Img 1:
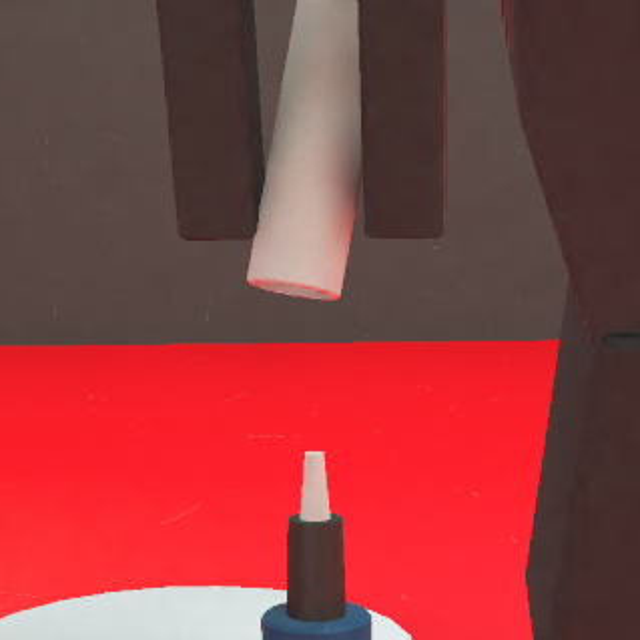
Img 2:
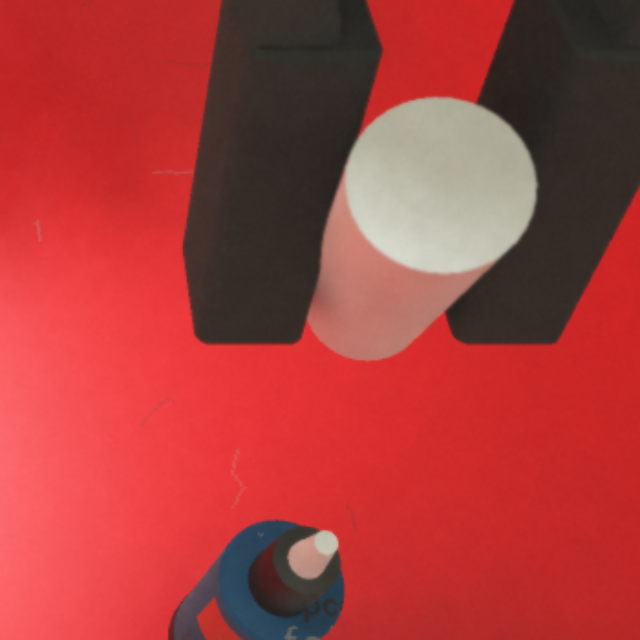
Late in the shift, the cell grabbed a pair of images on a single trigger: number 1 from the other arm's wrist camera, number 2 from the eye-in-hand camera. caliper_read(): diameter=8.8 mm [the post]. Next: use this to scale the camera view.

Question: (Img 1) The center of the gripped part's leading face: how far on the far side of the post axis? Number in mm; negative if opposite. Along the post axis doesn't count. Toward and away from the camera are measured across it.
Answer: -18.5
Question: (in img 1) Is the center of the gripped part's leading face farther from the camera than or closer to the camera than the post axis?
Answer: closer
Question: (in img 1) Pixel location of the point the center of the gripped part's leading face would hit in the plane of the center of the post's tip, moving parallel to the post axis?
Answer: [296, 479]
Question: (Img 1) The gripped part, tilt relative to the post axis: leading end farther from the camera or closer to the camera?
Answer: closer
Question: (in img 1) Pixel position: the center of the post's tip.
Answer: [314, 452]
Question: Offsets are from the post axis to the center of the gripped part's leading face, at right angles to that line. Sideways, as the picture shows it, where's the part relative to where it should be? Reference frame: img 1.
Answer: Too far left
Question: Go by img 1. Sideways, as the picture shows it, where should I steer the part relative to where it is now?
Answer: Further right
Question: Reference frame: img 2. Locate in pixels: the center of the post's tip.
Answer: [326, 542]
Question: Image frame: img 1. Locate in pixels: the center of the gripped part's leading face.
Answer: [293, 290]
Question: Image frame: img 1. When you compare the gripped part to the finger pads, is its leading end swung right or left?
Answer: left
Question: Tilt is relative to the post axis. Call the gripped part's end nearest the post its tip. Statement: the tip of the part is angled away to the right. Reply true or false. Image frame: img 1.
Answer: false
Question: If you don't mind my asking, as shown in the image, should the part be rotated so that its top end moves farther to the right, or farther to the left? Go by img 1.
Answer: Its top end should move 11° farther to the left.
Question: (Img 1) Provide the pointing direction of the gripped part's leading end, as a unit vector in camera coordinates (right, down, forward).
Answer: [-0.18, 0.98, 0.04]
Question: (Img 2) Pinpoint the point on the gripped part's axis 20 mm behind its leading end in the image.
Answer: [390, 260]
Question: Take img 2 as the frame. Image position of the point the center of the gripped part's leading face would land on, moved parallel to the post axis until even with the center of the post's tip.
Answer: [309, 381]
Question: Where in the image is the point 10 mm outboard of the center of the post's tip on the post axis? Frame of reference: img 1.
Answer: [313, 382]
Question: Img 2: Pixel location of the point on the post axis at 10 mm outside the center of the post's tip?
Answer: [348, 522]
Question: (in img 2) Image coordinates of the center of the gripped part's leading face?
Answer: [364, 301]
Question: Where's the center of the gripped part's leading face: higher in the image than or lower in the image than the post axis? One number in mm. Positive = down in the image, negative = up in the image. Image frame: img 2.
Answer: -18.7
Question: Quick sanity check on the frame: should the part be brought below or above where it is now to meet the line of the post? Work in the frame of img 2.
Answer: Below
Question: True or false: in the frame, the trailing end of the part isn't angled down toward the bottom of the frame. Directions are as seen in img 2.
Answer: False
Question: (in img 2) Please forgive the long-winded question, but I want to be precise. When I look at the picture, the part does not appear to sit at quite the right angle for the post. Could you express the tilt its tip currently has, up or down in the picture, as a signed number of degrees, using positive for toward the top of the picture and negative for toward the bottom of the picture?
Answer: +12°
